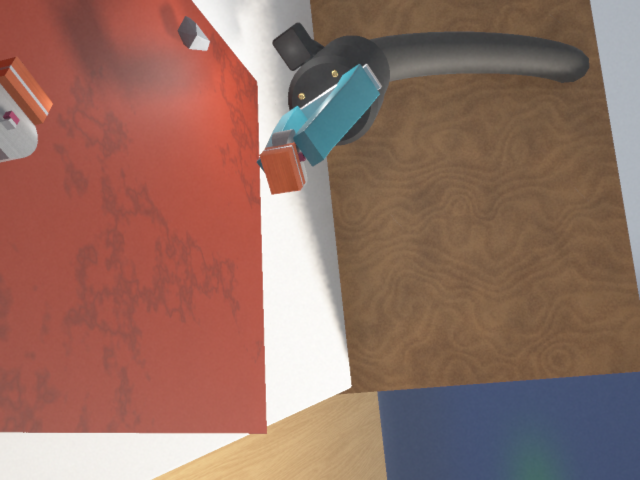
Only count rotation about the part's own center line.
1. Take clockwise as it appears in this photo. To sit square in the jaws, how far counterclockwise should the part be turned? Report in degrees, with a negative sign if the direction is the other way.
22
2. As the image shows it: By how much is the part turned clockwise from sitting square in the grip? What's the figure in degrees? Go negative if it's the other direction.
22
